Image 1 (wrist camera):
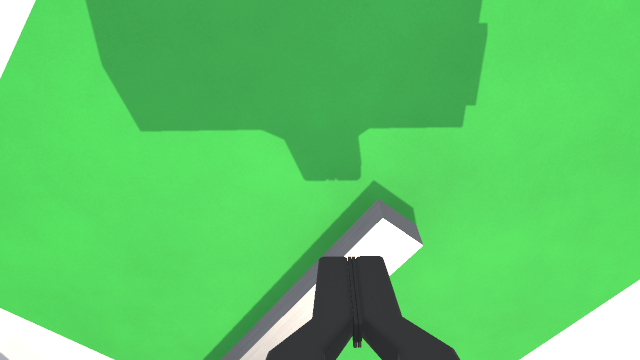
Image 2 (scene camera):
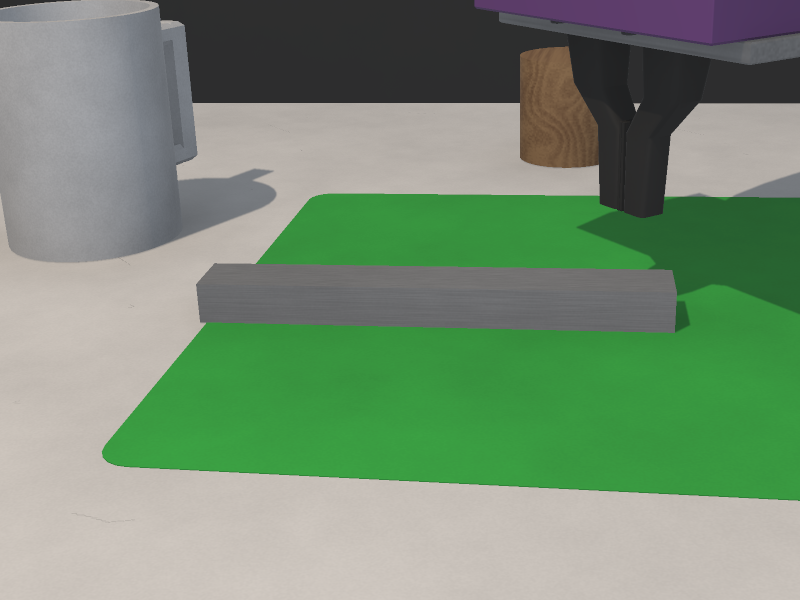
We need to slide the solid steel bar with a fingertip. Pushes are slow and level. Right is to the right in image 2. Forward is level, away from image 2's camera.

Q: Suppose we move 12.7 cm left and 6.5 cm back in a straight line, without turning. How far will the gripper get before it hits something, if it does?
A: All the way
